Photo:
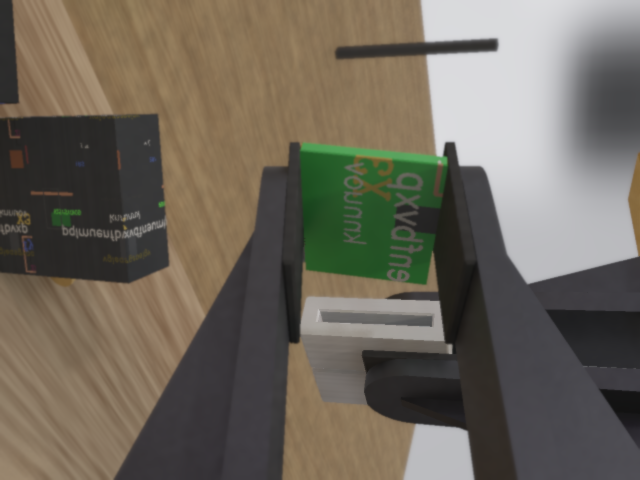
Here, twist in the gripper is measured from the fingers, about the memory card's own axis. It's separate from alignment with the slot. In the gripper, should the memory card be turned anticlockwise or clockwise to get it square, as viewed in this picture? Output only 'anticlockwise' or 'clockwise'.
anticlockwise
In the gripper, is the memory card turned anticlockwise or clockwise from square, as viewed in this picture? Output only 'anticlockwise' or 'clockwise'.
clockwise
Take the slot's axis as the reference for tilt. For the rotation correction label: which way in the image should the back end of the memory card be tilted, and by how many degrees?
Left, 9°
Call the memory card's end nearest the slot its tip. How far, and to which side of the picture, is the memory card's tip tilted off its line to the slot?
9° to the left
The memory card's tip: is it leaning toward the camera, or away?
away
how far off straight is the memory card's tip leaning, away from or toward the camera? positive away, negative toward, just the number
+2°
